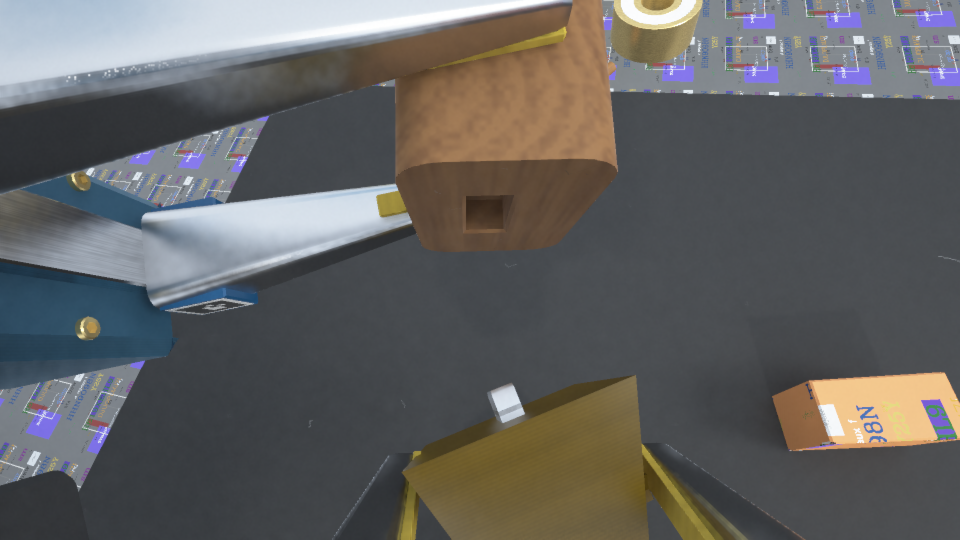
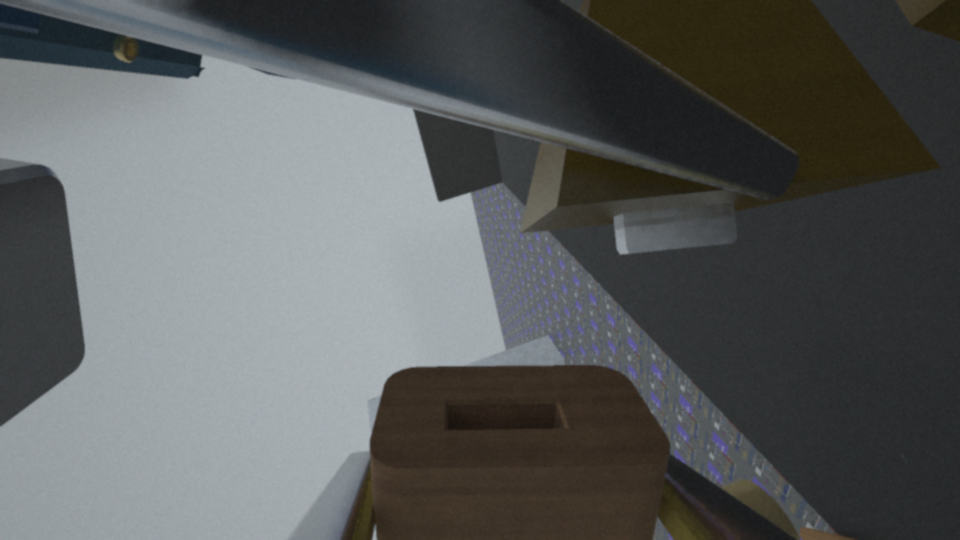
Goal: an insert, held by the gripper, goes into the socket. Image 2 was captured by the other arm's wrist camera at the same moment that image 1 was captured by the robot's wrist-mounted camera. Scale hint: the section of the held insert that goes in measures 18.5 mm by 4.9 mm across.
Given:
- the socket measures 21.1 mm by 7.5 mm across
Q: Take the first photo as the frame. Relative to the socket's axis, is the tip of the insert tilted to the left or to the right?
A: left
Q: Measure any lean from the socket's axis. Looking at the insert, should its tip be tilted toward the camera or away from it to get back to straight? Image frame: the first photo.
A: toward
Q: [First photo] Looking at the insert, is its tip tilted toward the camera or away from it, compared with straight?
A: away
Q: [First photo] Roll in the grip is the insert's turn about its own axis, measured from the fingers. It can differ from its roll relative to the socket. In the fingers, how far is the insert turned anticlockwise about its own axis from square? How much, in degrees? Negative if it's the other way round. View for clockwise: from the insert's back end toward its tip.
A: 1
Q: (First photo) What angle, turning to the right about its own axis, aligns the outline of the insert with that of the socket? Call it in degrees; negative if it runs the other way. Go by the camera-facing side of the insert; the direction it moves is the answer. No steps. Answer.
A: -1
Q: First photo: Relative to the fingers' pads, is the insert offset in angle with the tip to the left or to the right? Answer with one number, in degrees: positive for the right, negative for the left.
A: -19
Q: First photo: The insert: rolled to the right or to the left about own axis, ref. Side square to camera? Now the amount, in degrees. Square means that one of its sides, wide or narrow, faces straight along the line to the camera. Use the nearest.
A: right, 4°
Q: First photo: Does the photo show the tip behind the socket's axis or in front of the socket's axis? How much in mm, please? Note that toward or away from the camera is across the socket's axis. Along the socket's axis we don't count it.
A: behind, 29 mm
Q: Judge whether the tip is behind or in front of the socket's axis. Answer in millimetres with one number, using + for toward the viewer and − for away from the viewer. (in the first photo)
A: -29
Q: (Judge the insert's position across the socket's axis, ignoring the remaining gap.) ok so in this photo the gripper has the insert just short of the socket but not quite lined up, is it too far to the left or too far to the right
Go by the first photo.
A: too far to the right
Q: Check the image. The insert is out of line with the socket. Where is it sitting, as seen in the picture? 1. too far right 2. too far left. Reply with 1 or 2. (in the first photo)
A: 1
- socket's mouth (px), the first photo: [487, 216]
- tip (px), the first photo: [498, 387]
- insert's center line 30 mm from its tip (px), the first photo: [552, 526]
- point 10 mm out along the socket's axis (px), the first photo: [489, 273]
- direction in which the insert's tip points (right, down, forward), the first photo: [-0.36, -0.90, 0.25]
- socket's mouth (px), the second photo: [504, 413]
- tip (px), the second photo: [675, 248]
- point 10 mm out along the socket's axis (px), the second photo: [506, 367]
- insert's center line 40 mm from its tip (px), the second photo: [652, 15]
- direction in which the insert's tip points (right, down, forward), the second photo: [0.10, 0.99, 0.01]
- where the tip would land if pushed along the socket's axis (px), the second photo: [649, 403]
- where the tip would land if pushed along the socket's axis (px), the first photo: [492, 251]
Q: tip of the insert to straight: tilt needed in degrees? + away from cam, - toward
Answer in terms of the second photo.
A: +17°
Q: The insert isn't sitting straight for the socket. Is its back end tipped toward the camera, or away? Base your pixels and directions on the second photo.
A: Away
